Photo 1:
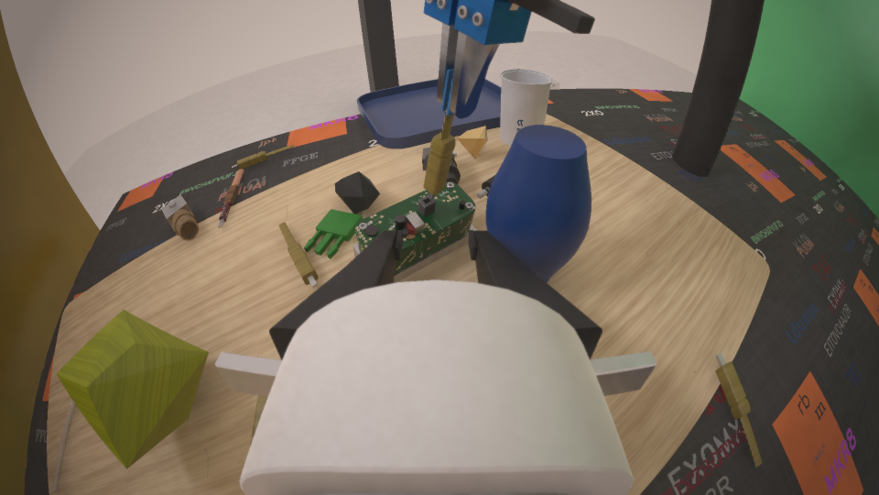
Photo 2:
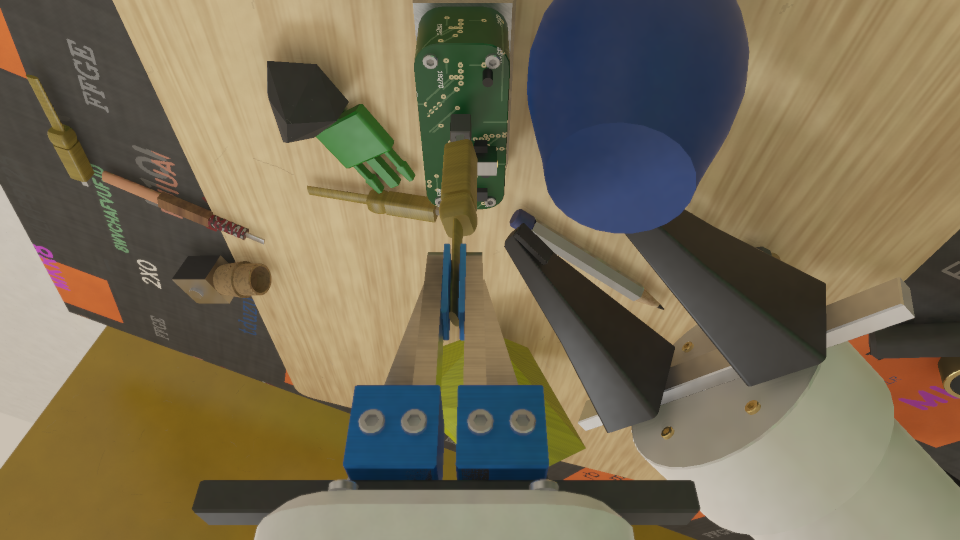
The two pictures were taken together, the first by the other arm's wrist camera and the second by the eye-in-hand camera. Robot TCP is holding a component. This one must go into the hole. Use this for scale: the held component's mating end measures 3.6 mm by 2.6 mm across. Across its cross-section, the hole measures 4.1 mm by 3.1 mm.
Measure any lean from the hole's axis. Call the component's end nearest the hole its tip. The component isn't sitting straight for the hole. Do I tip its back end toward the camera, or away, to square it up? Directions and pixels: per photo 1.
Toward
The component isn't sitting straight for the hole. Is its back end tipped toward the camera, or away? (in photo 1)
Away
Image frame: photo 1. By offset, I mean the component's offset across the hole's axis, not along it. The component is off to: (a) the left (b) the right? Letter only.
b
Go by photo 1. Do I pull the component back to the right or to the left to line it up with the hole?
left
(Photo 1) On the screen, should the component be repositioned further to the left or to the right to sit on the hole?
It should be repositioned further to the left.
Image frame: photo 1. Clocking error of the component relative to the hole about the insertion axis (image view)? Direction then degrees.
CCW 14 deg
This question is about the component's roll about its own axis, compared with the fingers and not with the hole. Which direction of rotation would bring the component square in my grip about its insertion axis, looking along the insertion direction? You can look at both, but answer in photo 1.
Clockwise
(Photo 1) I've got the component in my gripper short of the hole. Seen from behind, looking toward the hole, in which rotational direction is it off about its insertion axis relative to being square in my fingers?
Counter-clockwise
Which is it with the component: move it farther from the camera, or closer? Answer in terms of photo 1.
Move it closer to the camera, 1.3 mm.
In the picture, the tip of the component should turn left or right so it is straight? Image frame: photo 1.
right
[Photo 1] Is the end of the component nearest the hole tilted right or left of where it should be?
left
